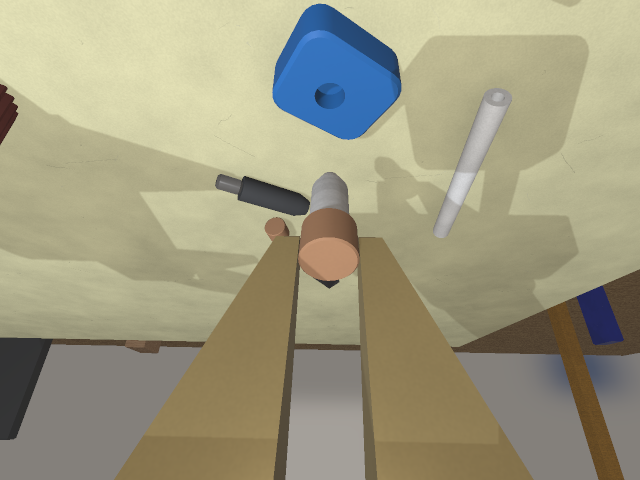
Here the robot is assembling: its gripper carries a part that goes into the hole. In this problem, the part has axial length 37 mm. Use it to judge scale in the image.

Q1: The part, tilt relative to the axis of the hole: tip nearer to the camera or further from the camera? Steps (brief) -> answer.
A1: If it were straight, the part would be seen about 52° from end-on
It's seen about 31° from end-on
Its tail end leans 52 - 31 = 21° nearer to the camera, so its tip points further from the camera
Answer: further

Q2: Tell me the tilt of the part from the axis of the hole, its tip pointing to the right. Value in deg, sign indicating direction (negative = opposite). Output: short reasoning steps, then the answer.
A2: Tip at (330,179)
30 mm back along its center line: (329,241)
If it were straight, that would be at (329,264)
The difference has a component of 0.9 px to the left
At about 3.7 px/mm, that's 0.9 / 3.7 = 0.2 mm
Its tail end leans asin(0.2 / 30) = 0° that way
Answer: 0
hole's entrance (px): (329,96)
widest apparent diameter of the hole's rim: 30 px
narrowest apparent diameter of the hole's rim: 26 px
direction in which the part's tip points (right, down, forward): [0.02, -0.68, 0.73]
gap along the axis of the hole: 39.3 mm
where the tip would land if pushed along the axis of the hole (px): (330,96)
